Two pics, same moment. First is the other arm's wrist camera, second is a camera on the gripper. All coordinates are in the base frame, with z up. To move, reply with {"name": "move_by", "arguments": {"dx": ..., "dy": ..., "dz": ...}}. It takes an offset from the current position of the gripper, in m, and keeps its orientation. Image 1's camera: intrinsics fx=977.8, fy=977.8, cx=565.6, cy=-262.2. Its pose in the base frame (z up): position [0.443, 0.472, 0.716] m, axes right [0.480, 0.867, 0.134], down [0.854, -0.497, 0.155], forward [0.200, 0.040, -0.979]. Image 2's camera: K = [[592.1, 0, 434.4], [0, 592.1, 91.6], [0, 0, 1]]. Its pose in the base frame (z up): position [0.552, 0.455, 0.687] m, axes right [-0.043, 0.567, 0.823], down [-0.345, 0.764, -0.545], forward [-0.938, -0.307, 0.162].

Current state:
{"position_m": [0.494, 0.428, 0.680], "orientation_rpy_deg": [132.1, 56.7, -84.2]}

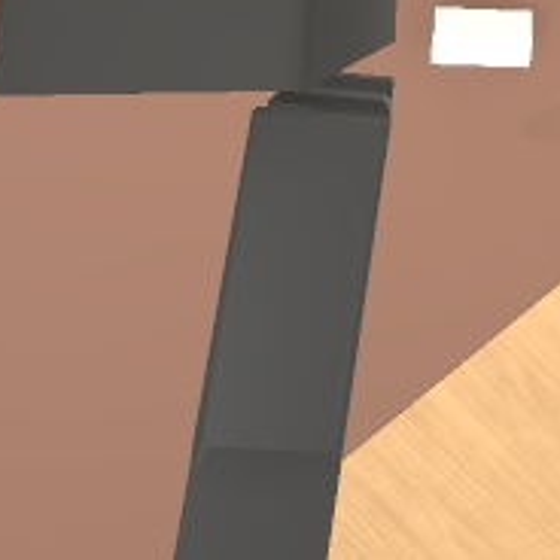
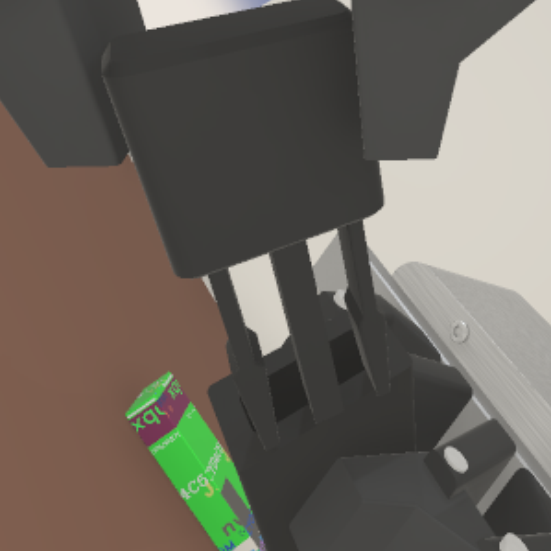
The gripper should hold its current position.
{"name": "move_by", "arguments": {"dx": 0.000, "dy": 0.000, "dz": 0.000}}
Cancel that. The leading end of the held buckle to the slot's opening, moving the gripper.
{"name": "move_by", "arguments": {"dx": -0.004, "dy": -0.004, "dz": -0.001}}
